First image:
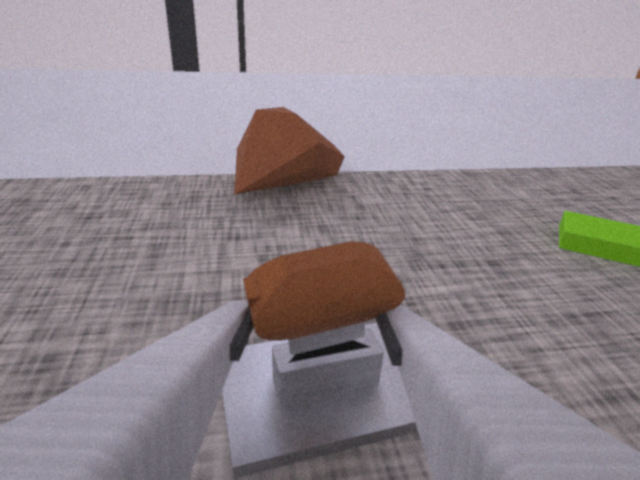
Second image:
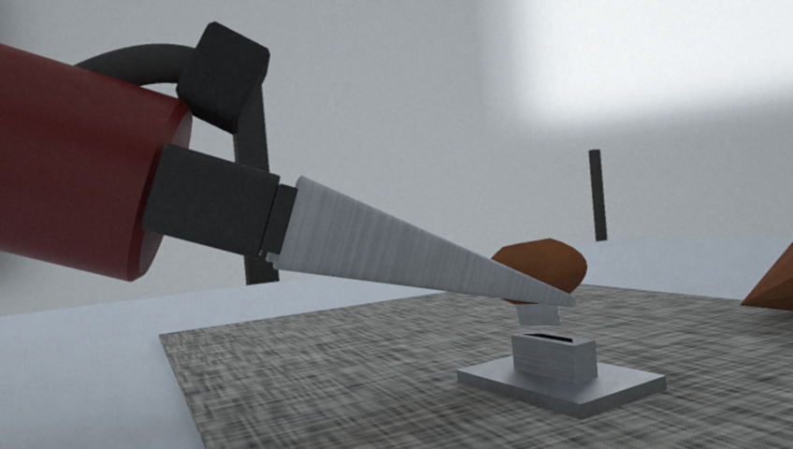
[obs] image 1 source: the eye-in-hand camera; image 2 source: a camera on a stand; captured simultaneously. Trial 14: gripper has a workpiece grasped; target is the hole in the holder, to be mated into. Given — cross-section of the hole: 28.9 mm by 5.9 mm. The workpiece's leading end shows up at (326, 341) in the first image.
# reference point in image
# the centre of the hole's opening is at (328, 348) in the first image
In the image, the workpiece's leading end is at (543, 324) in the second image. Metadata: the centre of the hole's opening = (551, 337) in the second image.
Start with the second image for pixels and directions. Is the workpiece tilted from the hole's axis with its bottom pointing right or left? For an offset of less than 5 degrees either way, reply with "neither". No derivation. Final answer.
right

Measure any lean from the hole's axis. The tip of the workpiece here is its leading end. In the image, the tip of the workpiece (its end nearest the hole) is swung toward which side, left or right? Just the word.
right

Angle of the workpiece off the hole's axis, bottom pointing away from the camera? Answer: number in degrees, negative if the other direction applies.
-2

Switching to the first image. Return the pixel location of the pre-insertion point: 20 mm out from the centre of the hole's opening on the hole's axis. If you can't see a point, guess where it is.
(331, 300)

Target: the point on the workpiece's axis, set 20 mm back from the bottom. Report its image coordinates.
(323, 295)

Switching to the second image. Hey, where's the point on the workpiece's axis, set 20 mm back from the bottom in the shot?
(533, 276)

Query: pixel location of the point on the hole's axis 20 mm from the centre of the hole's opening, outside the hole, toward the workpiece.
(547, 288)

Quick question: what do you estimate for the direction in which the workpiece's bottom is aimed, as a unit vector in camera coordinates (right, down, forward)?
[0.20, 0.98, -0.04]

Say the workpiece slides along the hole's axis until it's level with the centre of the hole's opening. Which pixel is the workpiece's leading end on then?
(544, 337)

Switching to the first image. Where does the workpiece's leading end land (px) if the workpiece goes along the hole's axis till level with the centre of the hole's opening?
(325, 354)

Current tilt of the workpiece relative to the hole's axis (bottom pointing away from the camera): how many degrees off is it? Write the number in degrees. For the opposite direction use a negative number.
6

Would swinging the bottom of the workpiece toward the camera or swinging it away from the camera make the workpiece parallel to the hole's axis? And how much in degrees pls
6 degrees toward

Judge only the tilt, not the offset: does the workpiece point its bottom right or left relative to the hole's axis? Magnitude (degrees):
5 degrees right
